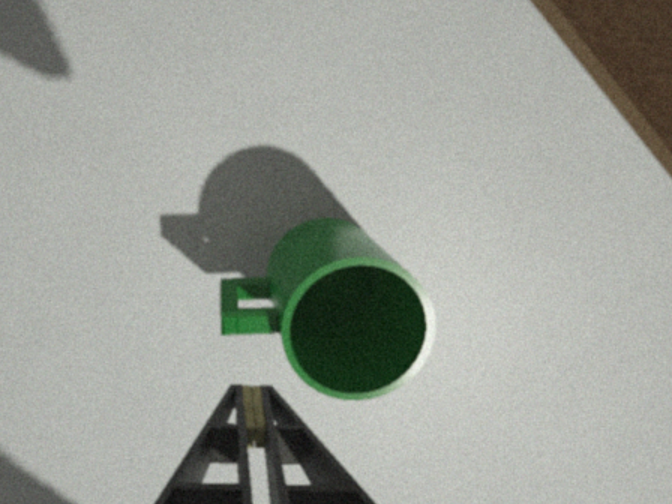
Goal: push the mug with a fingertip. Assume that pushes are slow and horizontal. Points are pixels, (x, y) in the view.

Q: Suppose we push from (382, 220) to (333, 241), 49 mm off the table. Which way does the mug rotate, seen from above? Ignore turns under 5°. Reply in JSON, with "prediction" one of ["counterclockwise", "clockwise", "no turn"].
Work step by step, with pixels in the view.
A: In the view, it goes mostly left.
The center of mass is at (324, 295). Projected to the push's height, it's at (328, 302).
The push's line passes above the center of mass.
Pushing left, above the center of mass, turns it counterclockwise.
Answer: {"prediction": "counterclockwise"}
